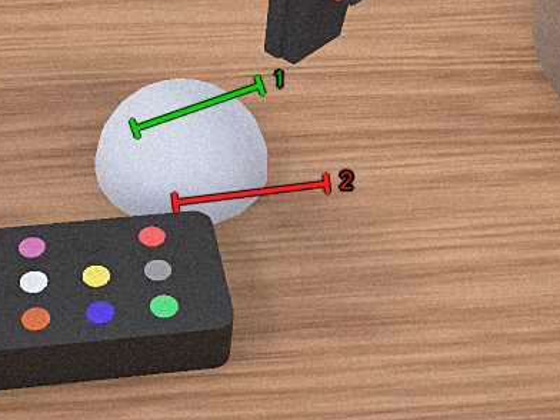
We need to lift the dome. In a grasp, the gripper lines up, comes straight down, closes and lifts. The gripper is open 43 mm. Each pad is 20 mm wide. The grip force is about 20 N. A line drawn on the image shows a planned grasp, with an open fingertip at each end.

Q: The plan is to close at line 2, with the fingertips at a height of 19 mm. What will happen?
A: The fingers miss it, and close on air.
